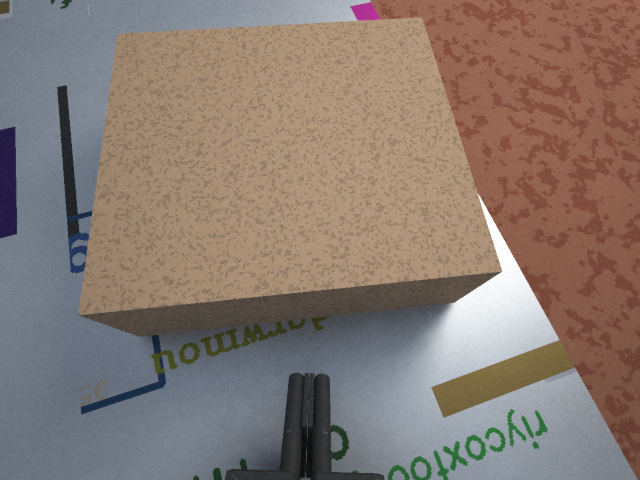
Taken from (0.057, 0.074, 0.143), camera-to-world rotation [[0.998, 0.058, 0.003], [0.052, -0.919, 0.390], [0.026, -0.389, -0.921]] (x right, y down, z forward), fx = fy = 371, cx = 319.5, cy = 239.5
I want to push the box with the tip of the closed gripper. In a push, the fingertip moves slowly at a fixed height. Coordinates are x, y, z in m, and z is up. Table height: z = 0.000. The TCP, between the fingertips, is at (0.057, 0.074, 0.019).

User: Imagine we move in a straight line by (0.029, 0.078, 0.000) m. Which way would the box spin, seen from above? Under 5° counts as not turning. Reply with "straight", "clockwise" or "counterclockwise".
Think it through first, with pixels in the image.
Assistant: The push goes from (308, 398) to (396, 185).
In the image, it goes mostly up.
The center of mass is at (287, 169).
The push's line passes right of the center of mass.
Pushing up, right of the center of mass, turns it counterclockwise.
Answer: counterclockwise
